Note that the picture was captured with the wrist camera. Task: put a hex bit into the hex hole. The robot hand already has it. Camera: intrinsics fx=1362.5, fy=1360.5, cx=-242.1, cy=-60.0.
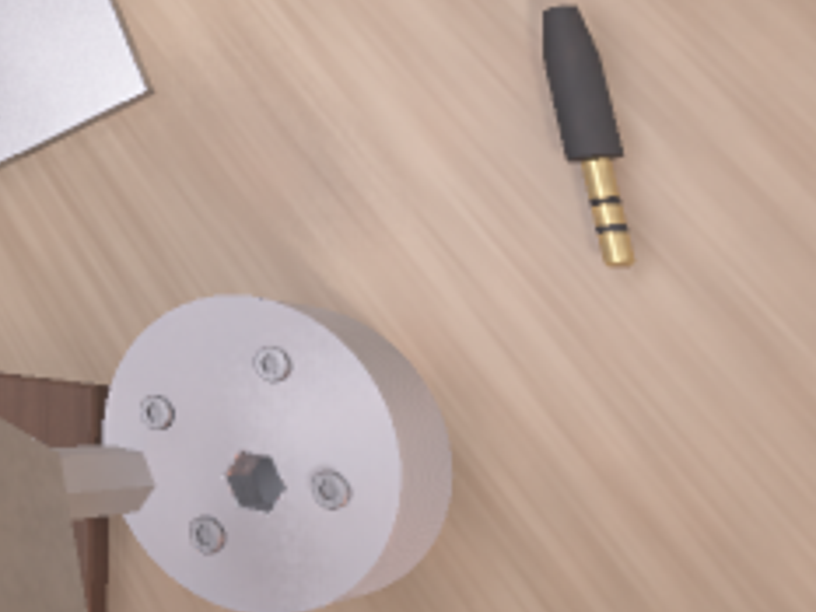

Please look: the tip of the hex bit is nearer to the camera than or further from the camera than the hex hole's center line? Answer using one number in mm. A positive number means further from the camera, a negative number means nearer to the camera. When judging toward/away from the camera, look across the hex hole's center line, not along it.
3.0
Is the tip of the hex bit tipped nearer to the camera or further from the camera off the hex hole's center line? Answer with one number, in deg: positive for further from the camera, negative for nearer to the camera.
0
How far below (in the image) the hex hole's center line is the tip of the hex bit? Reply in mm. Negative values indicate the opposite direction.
-1.6
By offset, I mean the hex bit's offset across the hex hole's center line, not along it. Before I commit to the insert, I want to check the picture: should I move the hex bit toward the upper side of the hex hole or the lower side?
Move it toward the lower side in the picture.
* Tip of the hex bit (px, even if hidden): (127, 478)
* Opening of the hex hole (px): (254, 481)
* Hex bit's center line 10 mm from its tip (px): (86, 481)
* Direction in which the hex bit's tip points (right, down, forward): [0.65, 0.25, 0.72]
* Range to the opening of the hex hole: 20.2 cm
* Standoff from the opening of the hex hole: 29.9 mm
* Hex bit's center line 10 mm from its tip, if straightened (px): (86, 481)
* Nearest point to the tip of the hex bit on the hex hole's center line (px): (153, 491)
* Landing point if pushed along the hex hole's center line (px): (229, 470)
